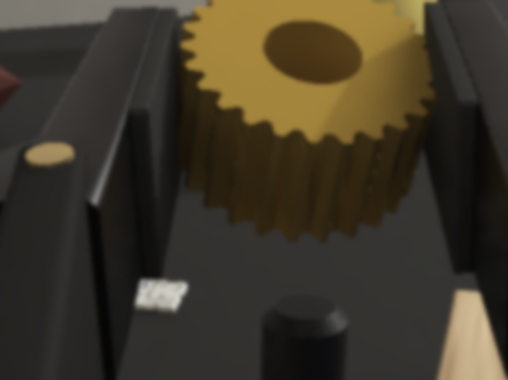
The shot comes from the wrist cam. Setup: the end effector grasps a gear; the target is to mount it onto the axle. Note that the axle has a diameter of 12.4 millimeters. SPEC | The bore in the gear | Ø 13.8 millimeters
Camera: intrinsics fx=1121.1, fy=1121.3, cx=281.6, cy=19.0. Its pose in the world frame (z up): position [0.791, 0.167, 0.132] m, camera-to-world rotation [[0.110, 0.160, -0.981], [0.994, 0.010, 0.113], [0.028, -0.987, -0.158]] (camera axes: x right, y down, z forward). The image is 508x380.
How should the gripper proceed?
Swing the gear's top 7° left and 28° farther from the camera, pivoting on its lower end. Shift the gear 3 mm right and 6 mm closer to the camera. Then push it straight on.

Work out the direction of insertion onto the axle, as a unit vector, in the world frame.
[0.00, 0.00, -1.00]

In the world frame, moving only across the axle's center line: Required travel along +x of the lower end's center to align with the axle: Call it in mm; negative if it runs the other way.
+7

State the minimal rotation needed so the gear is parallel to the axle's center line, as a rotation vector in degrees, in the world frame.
[4, -28, 0]
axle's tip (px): (305, 306)
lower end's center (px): (292, 149)
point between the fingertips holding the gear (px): (302, 76)
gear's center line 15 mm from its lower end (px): (309, 70)
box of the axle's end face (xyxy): [275, 294, 335, 319]
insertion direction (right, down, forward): [-0.03, 0.99, 0.16]
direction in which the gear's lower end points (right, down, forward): [-0.14, 0.79, 0.60]
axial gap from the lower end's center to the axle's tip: 21 mm
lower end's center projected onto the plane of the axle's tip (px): (288, 288)
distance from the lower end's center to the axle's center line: 7 mm
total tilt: 29°
